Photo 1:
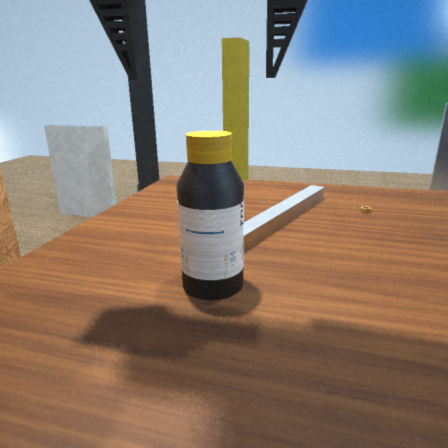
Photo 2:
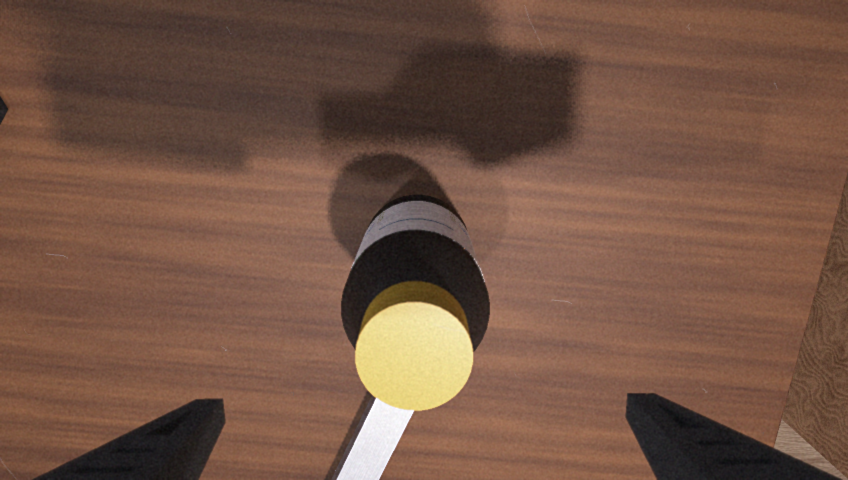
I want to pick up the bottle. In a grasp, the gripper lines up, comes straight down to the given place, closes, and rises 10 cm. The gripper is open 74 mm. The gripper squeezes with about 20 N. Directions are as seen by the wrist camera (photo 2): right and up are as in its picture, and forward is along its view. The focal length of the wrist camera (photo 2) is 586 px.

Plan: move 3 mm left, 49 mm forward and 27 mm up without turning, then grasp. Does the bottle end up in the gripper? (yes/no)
no
